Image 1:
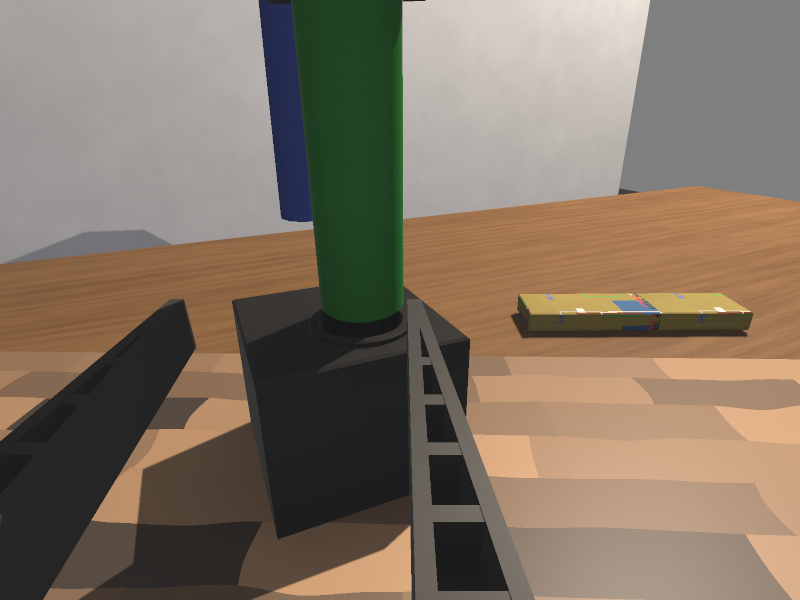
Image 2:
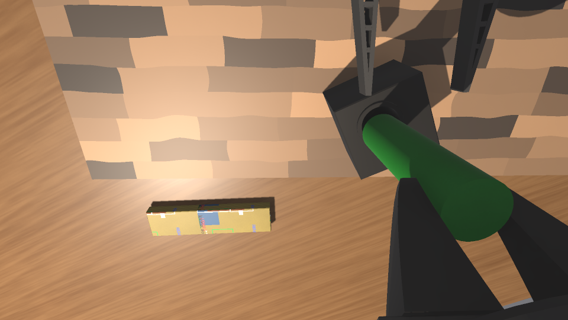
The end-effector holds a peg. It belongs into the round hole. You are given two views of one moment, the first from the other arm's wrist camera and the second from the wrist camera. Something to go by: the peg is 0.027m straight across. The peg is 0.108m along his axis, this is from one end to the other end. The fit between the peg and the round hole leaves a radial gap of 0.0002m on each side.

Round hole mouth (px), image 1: (360, 318)
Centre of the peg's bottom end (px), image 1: (362, 301)
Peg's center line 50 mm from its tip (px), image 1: (354, 143)
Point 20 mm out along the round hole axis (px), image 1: (358, 259)
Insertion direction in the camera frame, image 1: [0.01, 0.92, 0.38]
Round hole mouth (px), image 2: (380, 124)
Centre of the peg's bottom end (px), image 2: (381, 132)
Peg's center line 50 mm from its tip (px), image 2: (411, 157)
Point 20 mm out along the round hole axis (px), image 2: (390, 135)
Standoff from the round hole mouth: 0.004 m
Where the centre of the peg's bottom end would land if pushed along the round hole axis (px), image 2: (379, 130)
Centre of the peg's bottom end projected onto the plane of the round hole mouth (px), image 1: (363, 313)
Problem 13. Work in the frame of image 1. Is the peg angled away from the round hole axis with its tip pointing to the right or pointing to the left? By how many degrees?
Right, 0.4°
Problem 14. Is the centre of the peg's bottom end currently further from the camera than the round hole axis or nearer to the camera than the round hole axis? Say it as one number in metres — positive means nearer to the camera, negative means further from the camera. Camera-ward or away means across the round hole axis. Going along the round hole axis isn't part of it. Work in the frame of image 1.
-0.004
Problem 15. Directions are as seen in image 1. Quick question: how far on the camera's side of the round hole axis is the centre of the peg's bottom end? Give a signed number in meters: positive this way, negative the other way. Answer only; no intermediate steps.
-0.004
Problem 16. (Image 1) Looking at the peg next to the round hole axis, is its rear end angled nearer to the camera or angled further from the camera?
Nearer
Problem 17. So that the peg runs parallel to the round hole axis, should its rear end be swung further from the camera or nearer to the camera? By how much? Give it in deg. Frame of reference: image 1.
Further, 6.3°
